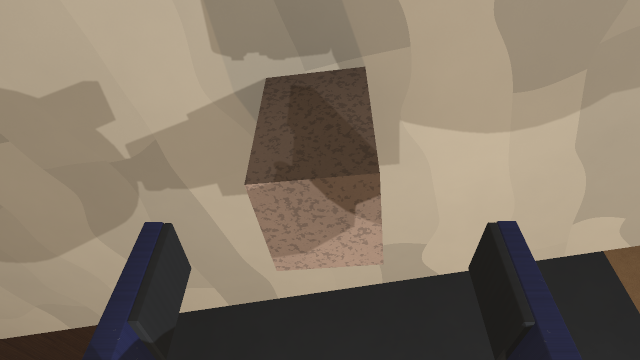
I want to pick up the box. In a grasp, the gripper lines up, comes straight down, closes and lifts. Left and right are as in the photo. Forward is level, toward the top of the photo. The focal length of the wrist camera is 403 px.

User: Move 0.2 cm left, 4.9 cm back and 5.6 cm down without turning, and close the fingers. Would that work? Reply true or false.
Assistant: true

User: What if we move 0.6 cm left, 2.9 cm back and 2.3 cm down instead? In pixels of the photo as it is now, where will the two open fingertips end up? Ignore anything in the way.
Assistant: (201, 242) and (422, 242)

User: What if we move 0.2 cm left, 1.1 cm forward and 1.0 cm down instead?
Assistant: (176, 195) and (471, 193)
